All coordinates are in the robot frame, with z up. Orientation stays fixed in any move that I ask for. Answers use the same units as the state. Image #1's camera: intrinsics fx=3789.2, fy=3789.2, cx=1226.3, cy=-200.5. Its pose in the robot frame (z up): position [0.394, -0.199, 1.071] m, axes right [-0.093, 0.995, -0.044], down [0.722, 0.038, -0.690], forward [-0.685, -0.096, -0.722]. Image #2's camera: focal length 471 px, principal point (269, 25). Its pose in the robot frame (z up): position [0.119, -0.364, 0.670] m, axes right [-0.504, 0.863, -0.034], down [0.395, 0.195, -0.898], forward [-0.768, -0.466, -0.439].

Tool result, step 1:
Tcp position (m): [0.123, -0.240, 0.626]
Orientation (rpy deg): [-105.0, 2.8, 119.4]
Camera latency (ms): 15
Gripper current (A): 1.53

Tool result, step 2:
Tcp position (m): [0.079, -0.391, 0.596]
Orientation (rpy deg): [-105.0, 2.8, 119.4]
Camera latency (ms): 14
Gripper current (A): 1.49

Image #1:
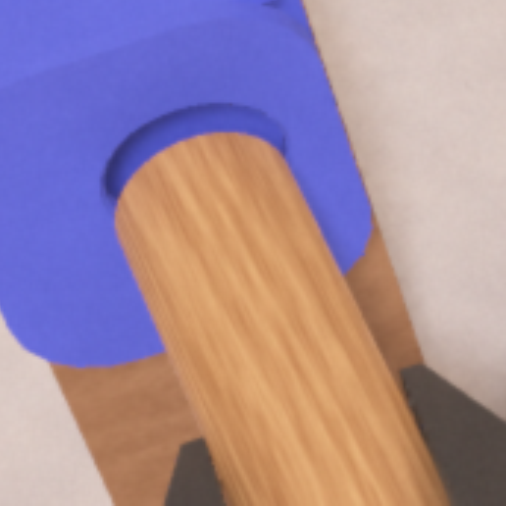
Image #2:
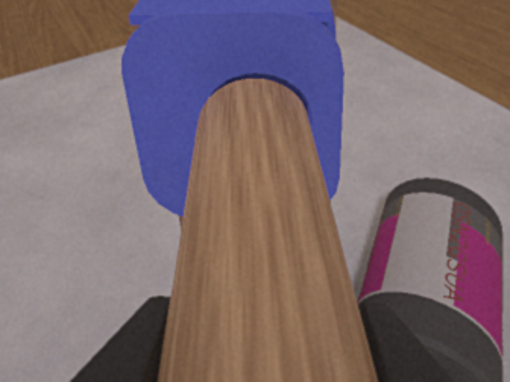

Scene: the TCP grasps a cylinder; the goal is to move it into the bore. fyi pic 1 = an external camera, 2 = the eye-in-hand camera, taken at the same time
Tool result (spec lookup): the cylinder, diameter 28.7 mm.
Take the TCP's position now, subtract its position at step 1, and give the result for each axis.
[-0.044, -0.151, -0.030]

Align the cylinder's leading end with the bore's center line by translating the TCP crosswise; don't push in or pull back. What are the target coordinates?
[0.079, -0.391, 0.589]
